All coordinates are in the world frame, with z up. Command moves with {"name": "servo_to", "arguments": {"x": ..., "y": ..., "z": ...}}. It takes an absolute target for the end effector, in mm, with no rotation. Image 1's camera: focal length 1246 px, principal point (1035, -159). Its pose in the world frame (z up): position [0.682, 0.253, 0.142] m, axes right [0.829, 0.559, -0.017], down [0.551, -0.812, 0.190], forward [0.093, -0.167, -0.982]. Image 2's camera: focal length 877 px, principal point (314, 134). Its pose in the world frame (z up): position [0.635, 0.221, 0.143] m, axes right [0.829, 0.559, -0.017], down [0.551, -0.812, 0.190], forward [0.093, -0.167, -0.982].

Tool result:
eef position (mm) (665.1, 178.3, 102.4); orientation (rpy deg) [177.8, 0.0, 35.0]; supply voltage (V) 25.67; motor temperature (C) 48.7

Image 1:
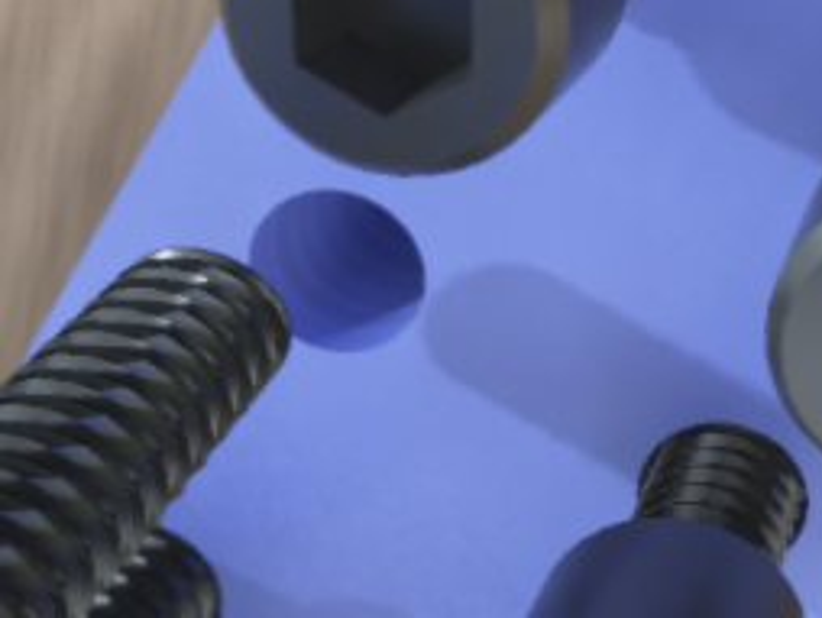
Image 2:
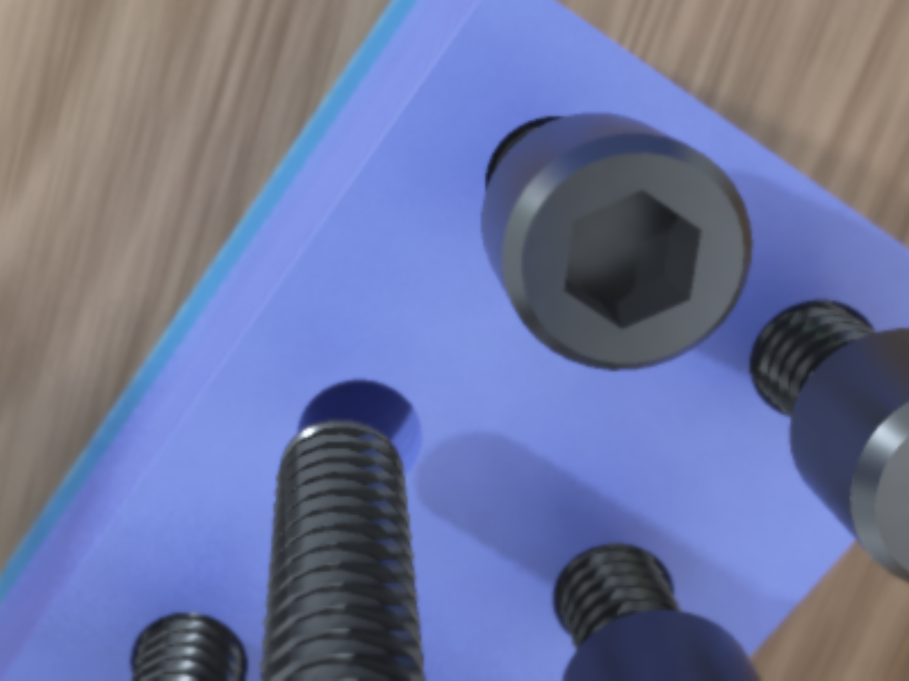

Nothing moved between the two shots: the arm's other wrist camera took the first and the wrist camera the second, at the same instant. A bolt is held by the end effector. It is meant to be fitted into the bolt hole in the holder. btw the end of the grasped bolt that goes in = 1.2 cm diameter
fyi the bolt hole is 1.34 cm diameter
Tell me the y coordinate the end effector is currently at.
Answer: 178.3
